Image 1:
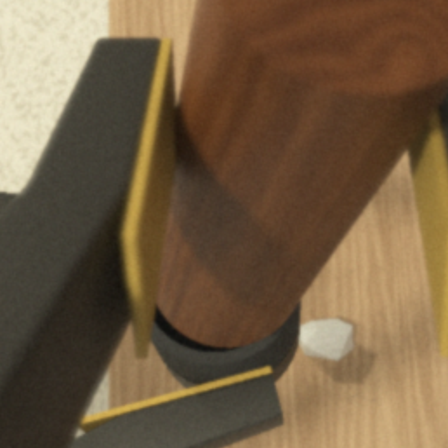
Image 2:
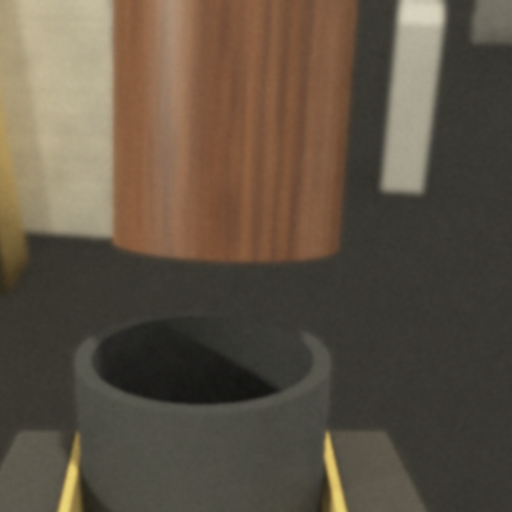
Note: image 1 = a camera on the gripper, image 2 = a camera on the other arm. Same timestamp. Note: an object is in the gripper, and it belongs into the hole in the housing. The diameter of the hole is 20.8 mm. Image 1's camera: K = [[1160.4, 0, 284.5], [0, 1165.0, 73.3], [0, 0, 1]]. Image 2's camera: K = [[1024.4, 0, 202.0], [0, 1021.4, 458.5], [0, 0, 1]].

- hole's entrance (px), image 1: (215, 276)
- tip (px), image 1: (226, 269)
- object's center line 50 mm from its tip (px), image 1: (285, 128)
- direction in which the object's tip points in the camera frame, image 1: [-0.15, 0.41, 0.90]
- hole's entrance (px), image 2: (202, 356)
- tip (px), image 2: (225, 243)
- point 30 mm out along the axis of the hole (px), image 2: (202, 8)
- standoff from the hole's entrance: 10 mm
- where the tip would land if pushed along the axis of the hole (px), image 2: (223, 349)
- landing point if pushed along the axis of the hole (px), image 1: (230, 287)
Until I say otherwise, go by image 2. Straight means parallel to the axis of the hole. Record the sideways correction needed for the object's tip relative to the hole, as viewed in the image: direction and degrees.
Right, 2°
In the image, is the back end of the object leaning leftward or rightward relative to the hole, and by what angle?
Rightward, 2°
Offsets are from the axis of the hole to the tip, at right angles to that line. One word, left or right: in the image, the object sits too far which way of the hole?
right
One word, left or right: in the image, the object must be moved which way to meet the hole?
left
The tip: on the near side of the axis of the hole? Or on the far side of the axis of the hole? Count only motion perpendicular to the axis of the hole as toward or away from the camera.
far side
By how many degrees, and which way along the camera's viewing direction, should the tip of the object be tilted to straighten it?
9° away from the camera
